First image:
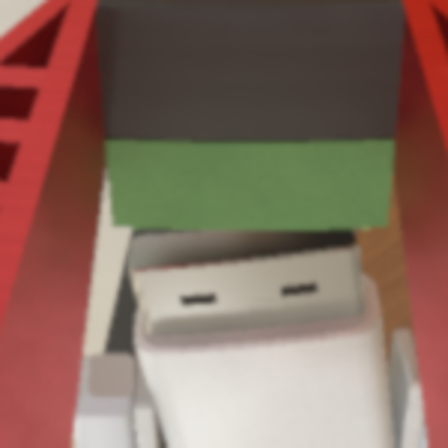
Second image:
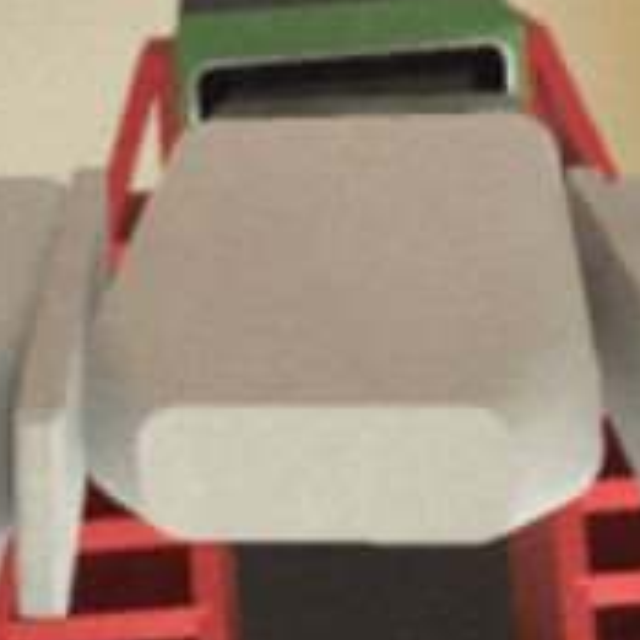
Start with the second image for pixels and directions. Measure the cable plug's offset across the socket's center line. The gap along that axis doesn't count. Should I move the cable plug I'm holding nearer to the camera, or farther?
I should move it nearer.

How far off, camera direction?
2.0 mm too far from the camera.

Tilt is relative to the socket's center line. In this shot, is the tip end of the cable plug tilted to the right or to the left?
It's tilted to the right.

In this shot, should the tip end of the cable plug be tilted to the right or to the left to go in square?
It should be tilted to the left.

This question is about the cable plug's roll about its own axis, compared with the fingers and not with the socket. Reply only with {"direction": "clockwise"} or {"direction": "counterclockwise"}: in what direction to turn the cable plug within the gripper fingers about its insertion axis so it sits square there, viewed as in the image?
{"direction": "clockwise"}
